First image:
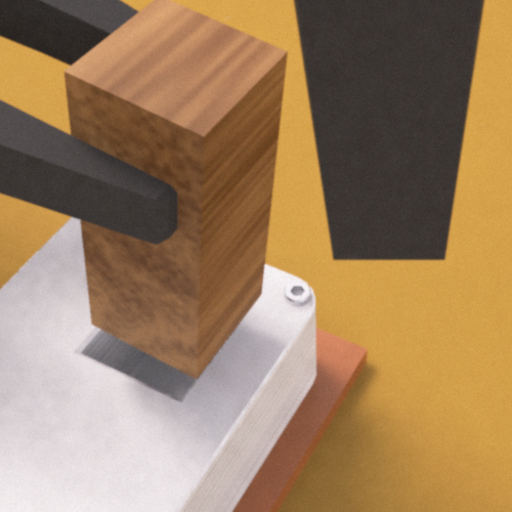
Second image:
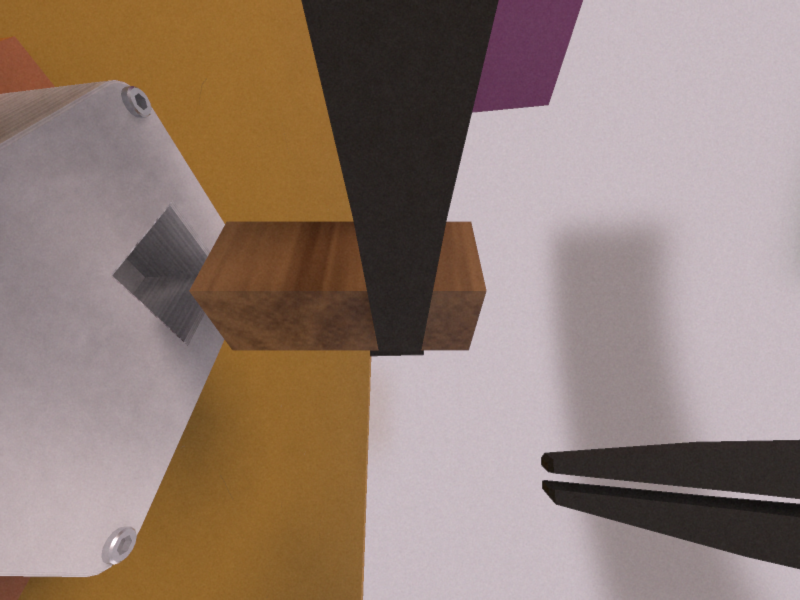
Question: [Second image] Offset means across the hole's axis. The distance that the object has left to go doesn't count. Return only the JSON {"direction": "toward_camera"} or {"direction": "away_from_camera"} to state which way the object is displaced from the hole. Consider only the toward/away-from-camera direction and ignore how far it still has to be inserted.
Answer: {"direction": "away_from_camera"}
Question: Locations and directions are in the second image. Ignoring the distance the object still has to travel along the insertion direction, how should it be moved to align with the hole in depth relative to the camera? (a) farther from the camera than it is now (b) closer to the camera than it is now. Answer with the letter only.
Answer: b
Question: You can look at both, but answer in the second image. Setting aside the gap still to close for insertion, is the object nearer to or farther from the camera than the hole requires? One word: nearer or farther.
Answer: farther
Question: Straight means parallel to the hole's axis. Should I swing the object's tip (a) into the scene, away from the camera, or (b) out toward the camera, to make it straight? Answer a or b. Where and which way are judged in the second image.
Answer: a
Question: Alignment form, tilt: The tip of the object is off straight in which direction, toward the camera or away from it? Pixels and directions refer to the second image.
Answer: The tip is off straight by 6° toward the camera.
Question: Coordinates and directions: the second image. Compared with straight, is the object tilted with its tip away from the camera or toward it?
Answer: It's tilted with its tip toward the camera.
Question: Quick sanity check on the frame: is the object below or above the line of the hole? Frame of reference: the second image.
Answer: Below
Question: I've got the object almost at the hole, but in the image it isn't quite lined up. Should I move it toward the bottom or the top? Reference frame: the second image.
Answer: top
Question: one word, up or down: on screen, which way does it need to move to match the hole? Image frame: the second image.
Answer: up
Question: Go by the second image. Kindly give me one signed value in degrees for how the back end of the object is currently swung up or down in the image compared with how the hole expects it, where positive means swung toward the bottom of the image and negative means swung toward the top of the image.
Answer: +3°
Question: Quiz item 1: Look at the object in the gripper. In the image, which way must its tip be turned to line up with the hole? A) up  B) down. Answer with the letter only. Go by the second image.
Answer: B
